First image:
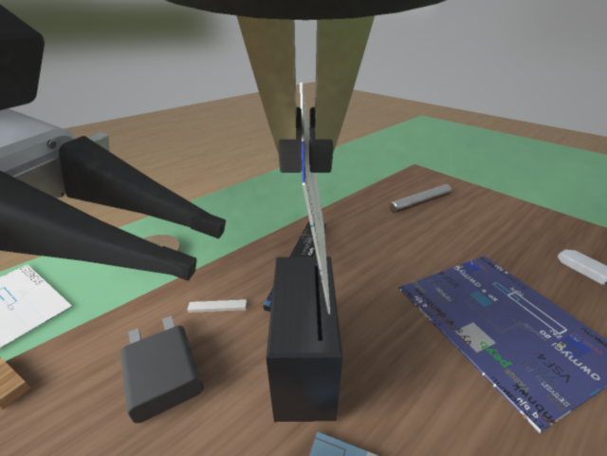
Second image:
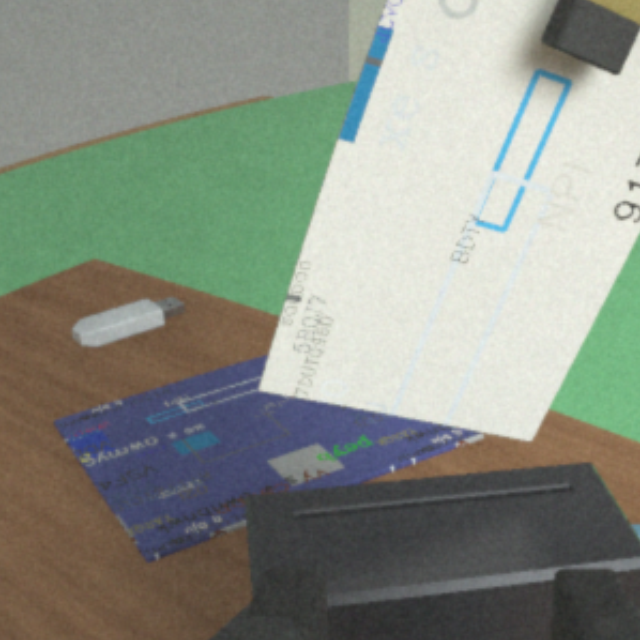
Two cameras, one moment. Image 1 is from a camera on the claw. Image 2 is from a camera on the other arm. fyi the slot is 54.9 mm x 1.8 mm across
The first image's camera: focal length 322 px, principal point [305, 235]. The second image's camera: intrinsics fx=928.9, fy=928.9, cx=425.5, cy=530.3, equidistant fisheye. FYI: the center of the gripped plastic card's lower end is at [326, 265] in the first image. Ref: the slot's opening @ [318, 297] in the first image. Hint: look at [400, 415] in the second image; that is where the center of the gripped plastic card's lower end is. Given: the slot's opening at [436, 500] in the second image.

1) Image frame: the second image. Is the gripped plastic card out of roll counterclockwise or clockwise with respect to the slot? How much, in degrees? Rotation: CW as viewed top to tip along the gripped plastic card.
1 deg clockwise
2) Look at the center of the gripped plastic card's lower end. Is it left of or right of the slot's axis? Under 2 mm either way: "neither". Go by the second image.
left
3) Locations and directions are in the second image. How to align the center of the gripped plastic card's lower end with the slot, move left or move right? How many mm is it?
7.0 mm right
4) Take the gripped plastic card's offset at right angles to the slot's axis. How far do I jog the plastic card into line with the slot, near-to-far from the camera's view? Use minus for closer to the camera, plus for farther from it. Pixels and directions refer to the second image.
-2.8 mm
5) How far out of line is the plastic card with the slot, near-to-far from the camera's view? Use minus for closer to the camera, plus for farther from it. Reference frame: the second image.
+2.8 mm
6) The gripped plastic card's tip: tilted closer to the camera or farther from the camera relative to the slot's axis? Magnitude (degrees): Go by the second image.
4 deg farther
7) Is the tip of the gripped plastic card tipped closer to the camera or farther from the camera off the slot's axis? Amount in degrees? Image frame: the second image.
4 deg farther
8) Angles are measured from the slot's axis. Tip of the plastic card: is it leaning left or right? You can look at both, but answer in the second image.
Left.
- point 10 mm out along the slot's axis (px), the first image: [318, 284]
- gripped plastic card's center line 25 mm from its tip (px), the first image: [321, 238]
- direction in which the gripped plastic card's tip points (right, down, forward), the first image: [0.14, 0.60, 0.79]
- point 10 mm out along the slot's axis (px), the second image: [438, 456]
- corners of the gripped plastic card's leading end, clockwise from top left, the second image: [266, 389], [523, 438], [524, 441], [266, 392]
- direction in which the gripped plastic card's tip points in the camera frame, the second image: [-0.34, 0.71, 0.62]
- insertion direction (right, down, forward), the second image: [-0.02, 0.80, 0.60]
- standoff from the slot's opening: 17.1 mm
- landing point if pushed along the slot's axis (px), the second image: [400, 492]
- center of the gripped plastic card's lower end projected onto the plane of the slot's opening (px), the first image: [325, 289]
